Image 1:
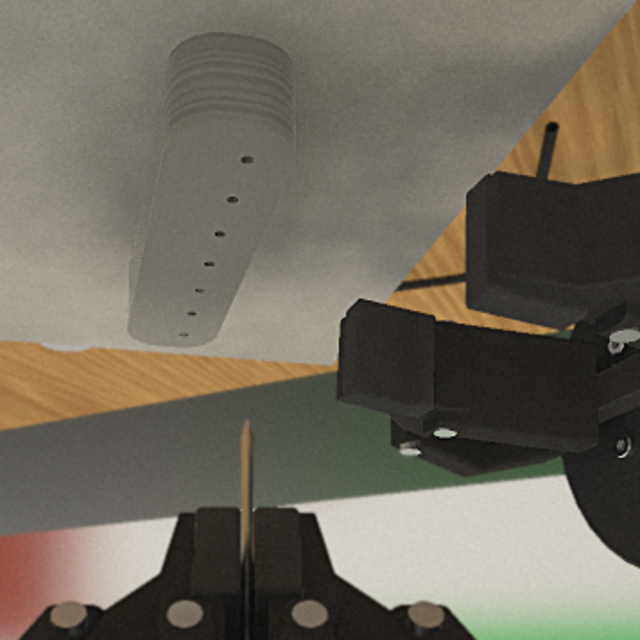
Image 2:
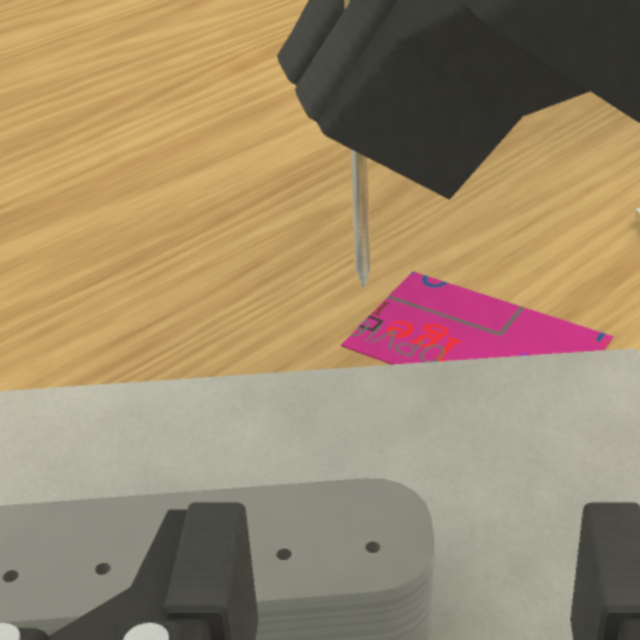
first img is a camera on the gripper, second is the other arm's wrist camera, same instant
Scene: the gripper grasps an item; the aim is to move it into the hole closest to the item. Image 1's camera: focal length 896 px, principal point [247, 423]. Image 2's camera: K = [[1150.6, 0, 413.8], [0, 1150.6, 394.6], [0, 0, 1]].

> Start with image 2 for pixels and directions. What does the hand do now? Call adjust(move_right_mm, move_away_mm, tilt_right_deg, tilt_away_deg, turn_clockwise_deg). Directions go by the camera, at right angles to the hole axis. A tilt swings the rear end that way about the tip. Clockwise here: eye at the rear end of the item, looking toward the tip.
adjust(0.0, 0.0, 0, 0, 0)
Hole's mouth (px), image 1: [247, 160]
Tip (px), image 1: [247, 419]
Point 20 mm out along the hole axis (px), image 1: [247, 258]
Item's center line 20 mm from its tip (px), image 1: [247, 538]
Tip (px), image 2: [363, 286]
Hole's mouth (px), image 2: [372, 547]
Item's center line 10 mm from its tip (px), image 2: [361, 220]
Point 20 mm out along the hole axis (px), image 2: [369, 455]
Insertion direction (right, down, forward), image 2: [0.00, 0.75, 0.66]
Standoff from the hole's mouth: 50 mm
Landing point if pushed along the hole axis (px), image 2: [372, 547]
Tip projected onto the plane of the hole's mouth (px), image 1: [247, 160]
